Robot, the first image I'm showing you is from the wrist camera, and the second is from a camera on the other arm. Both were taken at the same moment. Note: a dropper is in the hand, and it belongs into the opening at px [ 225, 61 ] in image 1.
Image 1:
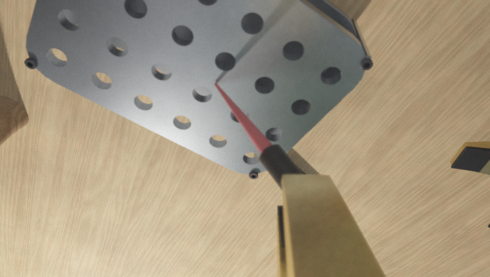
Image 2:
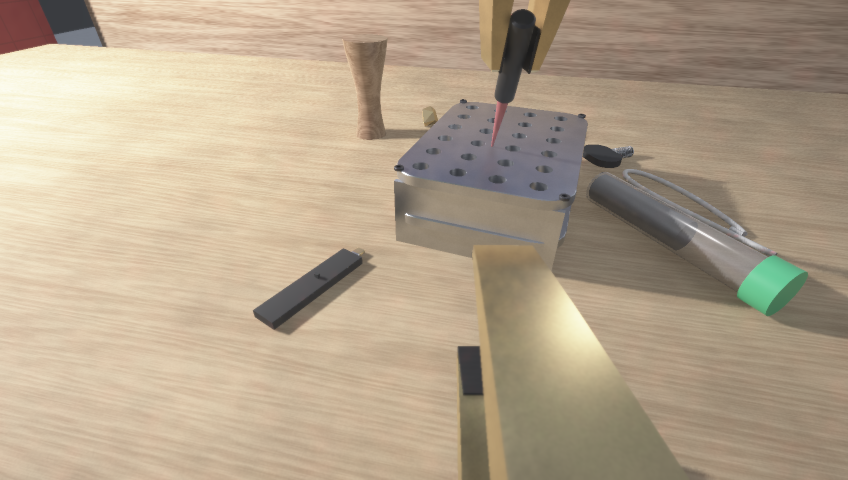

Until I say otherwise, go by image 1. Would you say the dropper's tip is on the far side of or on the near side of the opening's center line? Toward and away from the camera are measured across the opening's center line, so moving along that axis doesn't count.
far side
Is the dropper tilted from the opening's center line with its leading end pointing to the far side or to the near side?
near side
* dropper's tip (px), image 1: x=215, y=83
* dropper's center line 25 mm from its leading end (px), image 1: x=240, y=115
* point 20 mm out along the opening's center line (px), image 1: x=220, y=84
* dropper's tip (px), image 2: x=492, y=146
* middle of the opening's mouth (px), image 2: x=512, y=148
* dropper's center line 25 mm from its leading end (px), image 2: x=497, y=123
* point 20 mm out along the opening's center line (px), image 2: x=517, y=117
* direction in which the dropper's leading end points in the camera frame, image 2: [0.02, 0.33, 0.94]
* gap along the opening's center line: 0.5 mm
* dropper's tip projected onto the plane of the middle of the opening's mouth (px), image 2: x=491, y=146
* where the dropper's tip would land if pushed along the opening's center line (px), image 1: x=215, y=83
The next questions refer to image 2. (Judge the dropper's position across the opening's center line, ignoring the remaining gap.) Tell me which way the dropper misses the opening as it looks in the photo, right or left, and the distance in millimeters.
Left, 13.4 millimeters
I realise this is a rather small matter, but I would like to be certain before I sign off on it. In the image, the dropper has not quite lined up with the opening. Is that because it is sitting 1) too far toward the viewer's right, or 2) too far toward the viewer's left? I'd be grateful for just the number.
2
